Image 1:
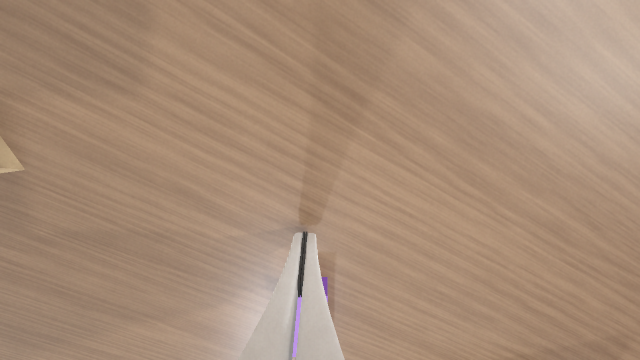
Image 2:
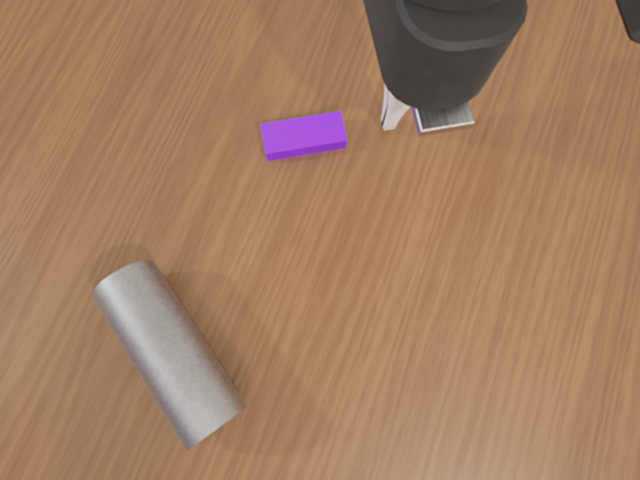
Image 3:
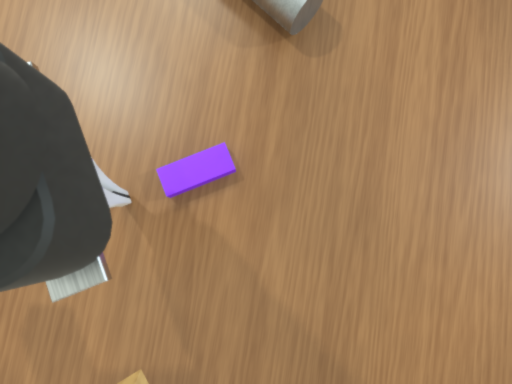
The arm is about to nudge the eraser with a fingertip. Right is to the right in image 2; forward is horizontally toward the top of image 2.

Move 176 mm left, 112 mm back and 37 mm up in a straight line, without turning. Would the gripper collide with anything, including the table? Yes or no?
Yes
